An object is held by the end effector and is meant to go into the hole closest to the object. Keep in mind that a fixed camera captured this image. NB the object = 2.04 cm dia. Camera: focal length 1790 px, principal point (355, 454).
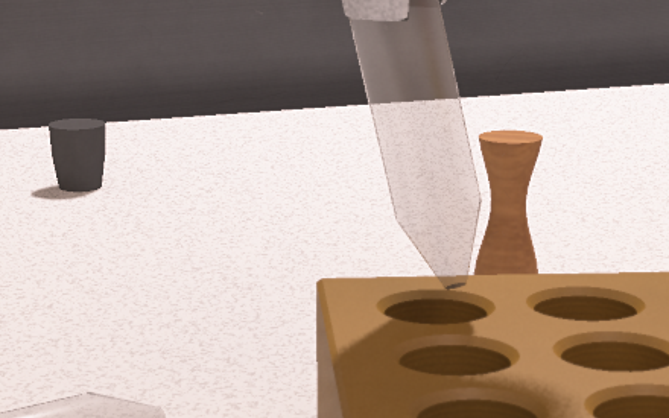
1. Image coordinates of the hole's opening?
(435, 306)
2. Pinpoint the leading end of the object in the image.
(455, 285)
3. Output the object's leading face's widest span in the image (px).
22 px
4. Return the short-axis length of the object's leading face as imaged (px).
5 px
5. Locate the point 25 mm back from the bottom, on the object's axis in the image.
(432, 181)
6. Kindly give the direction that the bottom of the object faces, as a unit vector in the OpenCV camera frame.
[0.23, 0.93, 0.29]
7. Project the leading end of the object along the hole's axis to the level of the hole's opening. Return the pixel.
(455, 306)
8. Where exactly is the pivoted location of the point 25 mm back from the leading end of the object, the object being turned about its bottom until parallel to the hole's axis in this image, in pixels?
(458, 180)
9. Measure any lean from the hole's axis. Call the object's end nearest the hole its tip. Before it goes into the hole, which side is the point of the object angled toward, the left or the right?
It's angled toward the right.
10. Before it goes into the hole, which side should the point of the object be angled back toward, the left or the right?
It should be angled back toward the left.
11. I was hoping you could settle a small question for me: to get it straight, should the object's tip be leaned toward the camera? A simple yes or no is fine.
No
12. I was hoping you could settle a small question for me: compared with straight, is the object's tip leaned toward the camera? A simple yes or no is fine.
Yes
